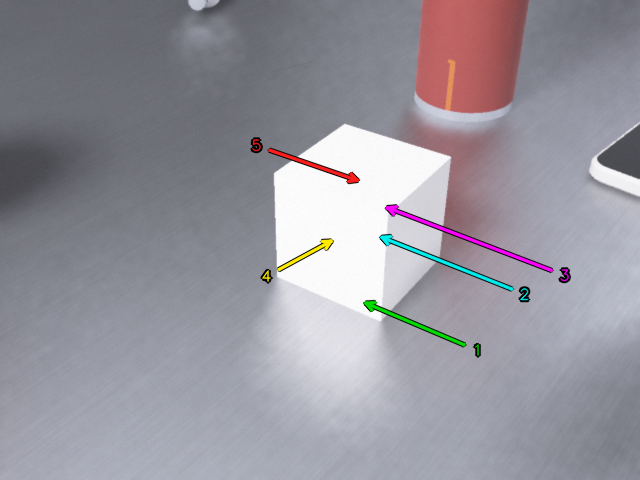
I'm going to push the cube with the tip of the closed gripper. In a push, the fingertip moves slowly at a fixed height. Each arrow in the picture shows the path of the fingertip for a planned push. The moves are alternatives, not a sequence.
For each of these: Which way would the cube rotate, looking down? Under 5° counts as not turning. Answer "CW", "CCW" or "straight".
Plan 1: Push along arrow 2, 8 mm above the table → CCW
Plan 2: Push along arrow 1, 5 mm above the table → CW
